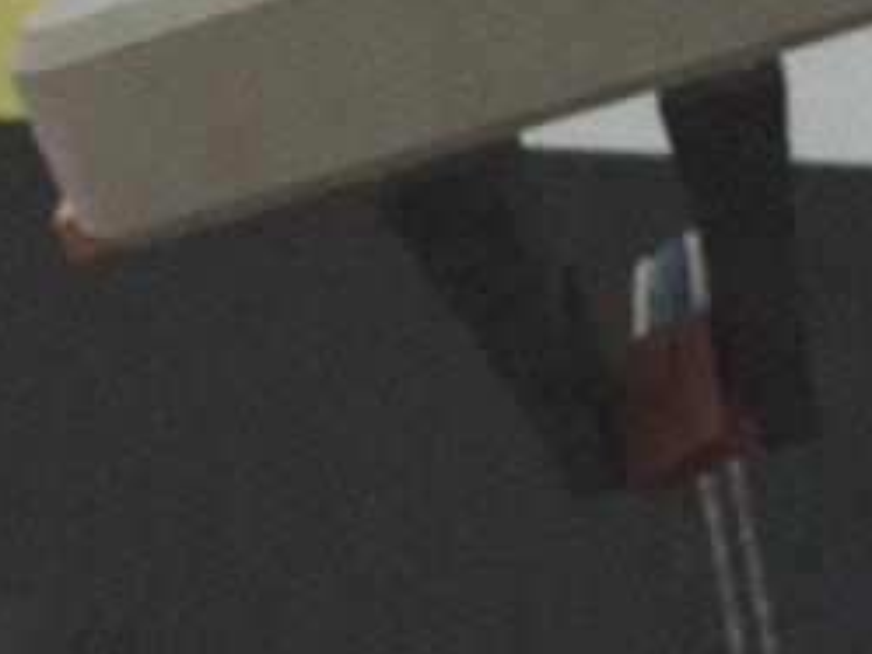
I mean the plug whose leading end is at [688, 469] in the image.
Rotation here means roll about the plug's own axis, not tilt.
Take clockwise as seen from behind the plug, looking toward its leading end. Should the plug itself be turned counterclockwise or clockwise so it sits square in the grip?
Counterclockwise
